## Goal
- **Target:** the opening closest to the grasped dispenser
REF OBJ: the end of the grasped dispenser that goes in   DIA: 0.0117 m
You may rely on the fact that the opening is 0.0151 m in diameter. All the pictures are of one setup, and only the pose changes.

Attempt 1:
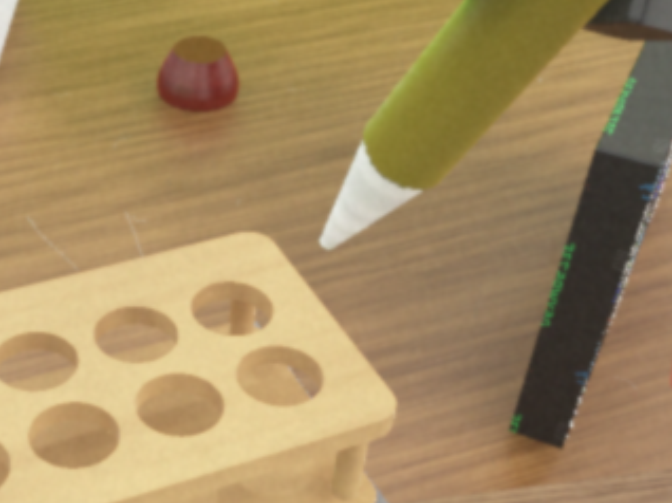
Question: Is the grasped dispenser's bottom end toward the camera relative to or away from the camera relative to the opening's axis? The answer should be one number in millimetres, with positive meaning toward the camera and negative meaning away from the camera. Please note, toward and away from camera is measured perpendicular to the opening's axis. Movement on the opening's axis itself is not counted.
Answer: 1.0

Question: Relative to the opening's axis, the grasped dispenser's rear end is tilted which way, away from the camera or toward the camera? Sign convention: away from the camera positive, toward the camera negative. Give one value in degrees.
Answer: -14.5

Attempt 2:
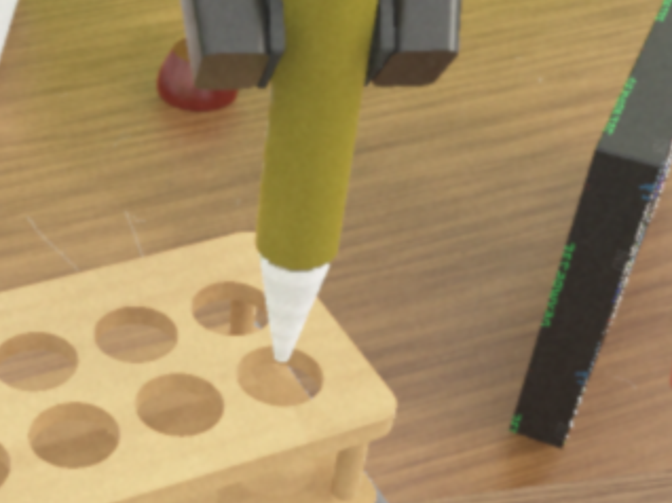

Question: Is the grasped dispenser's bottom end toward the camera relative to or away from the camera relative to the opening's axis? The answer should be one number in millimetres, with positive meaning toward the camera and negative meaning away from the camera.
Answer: 0.0

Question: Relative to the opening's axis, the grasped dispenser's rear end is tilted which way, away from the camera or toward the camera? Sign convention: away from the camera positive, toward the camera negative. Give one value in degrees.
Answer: 0.0
